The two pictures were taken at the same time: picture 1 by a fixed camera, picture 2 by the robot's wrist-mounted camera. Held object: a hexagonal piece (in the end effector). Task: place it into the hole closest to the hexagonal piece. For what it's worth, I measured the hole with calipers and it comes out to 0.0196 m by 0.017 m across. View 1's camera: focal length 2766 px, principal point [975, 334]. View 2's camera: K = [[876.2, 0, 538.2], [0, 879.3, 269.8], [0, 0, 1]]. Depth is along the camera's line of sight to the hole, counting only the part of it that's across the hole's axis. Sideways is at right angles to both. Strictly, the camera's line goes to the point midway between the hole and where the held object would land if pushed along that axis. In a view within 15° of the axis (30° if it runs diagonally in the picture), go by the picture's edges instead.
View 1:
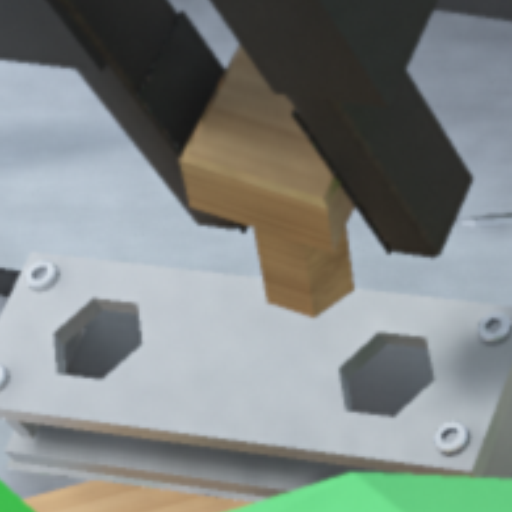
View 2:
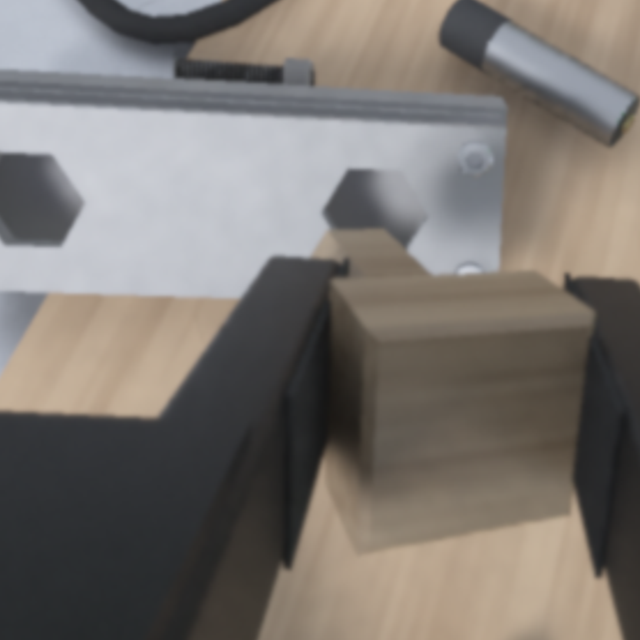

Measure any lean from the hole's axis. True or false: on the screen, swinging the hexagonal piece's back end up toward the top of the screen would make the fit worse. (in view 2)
False
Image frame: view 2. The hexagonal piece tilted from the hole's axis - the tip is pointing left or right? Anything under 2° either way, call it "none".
Left
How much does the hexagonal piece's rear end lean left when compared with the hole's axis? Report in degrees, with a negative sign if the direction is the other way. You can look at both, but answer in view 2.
-20.2
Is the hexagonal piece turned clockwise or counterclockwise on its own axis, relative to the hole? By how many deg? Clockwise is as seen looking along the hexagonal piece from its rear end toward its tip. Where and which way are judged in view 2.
1.9° clockwise
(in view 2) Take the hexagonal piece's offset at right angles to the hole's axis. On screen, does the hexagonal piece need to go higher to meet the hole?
Yes
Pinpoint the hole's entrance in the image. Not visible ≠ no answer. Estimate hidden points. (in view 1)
[386, 374]
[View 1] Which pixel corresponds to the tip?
[307, 277]
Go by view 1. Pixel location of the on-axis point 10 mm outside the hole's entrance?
[365, 344]
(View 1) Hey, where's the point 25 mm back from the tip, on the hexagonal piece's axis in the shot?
[296, 205]
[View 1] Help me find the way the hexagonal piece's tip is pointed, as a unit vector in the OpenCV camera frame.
[-0.14, 0.45, 0.88]
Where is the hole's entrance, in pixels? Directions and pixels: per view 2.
[374, 214]
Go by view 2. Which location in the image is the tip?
[352, 275]
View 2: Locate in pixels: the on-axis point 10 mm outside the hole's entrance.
[369, 228]
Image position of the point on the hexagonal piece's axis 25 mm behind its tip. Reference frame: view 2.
[401, 336]
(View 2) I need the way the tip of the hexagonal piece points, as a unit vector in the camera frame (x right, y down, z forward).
[-0.43, -0.30, 0.85]
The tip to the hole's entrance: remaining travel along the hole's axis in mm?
34 mm
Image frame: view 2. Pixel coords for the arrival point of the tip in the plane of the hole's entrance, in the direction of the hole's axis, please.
[373, 221]
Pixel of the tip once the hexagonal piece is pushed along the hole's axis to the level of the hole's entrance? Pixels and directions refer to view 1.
[382, 379]
